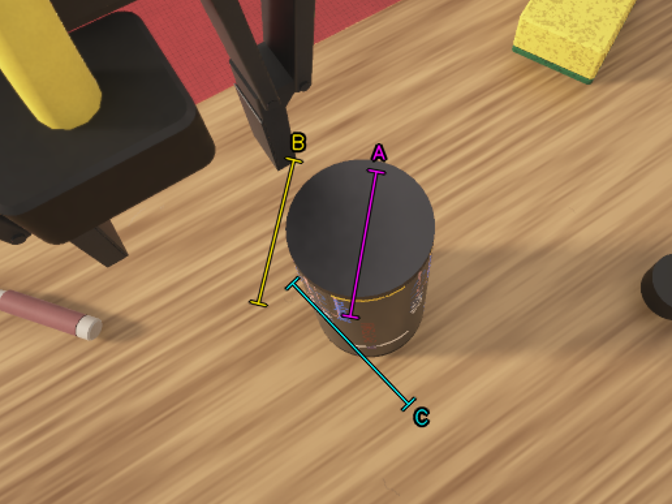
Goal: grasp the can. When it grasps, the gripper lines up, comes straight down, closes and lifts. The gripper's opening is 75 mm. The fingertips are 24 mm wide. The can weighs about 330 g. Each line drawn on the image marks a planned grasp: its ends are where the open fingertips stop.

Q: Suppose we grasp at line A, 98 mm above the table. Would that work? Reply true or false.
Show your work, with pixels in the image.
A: Open fingertips: (350, 316) and (376, 171)
Way in: clear.
The fingers overlap it by 24 mm from their tips.
Width at the pads: 65 mm
Once gripped, the pads press on it head-on.
Weight: about 330 g
Center of mass: (366, 270), 0 mm horizontally from the middle of where it's gripped
The pads can hold that.
Answer: true
